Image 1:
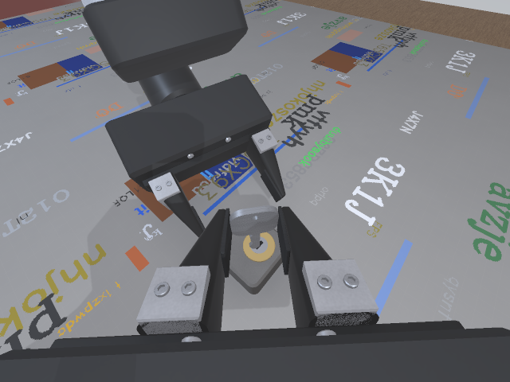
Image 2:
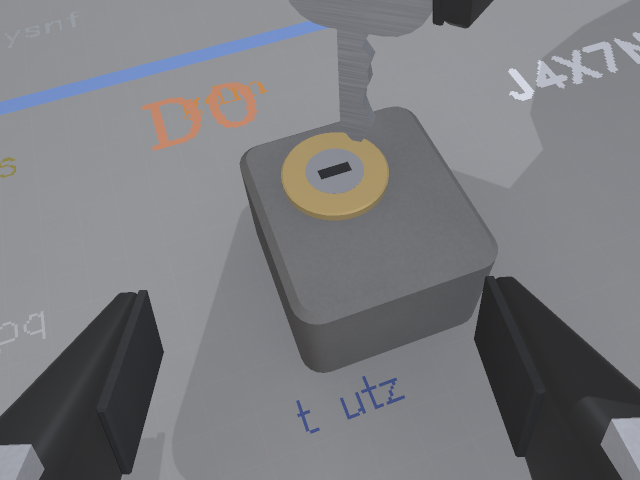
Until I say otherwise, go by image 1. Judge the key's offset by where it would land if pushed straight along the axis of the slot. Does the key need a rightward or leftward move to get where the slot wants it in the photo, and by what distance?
Rightward, 3 mm

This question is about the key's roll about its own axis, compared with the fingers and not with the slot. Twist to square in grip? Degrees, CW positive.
+7.9°

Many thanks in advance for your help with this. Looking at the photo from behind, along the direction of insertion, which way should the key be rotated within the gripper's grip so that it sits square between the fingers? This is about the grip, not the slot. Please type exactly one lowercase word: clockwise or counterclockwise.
clockwise

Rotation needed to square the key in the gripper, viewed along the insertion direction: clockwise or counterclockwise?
Clockwise

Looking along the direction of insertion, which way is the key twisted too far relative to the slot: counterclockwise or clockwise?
clockwise

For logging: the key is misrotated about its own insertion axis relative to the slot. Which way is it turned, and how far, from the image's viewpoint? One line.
clockwise 38.9 degrees

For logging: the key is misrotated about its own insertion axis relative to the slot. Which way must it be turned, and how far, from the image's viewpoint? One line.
counterclockwise 38.9 degrees

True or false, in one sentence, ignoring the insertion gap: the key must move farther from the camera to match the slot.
True, it must move farther from the camera.
